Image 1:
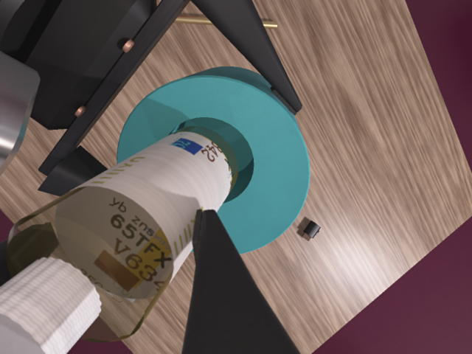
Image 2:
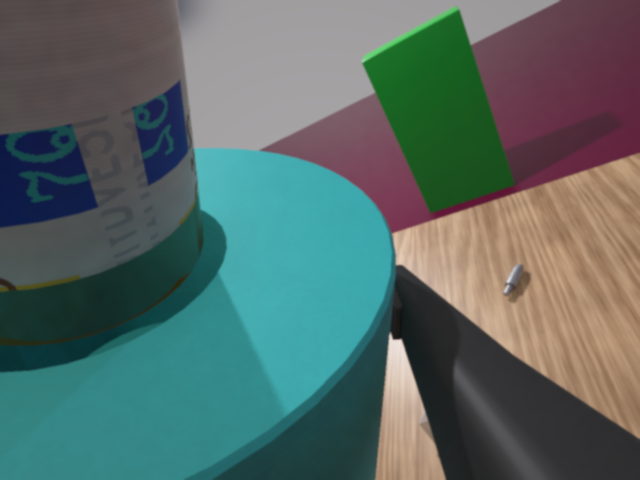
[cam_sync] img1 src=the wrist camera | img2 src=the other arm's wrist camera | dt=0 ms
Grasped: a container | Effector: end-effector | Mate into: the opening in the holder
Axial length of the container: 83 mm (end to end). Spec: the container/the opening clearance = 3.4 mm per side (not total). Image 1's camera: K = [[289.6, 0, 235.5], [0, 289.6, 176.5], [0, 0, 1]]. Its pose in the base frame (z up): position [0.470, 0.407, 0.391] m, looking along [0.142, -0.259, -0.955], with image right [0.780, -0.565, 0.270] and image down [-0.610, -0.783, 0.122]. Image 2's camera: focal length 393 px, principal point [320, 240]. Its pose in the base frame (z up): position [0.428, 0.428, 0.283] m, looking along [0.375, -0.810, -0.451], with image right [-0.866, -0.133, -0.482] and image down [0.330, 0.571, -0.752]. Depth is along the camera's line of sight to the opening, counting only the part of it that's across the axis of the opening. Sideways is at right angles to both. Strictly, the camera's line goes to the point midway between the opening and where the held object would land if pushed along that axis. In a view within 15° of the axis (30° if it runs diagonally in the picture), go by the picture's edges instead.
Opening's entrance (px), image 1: [207, 163]
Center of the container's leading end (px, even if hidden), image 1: [201, 163]
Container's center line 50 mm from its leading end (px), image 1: [129, 231]
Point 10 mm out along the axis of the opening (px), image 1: [202, 173]
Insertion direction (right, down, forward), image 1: [0.10, -0.40, 0.91]
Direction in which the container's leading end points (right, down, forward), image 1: [0.27, -0.40, 0.88]
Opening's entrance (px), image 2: [93, 262]
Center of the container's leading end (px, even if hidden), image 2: [84, 255]
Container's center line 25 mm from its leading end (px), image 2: [15, 75]
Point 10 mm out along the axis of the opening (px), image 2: [67, 203]
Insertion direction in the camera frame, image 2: [0.03, 0.83, 0.55]
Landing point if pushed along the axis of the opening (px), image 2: [91, 270]
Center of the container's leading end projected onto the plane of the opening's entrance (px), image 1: [202, 161]
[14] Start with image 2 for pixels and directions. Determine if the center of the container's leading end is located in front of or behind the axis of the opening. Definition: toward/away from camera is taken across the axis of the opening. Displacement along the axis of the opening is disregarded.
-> In front
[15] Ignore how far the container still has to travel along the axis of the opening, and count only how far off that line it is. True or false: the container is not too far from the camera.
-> True
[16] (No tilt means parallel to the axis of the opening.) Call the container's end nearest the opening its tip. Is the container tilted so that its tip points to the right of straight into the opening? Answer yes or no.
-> no
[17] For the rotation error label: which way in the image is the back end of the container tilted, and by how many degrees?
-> Right, 2°
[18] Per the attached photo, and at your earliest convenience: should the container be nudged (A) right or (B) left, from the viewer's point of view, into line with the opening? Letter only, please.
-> A
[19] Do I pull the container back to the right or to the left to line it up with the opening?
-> right
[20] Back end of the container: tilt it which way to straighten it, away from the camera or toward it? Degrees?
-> Away from the camera, 10°
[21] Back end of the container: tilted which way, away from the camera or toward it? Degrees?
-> Toward the camera, 10°
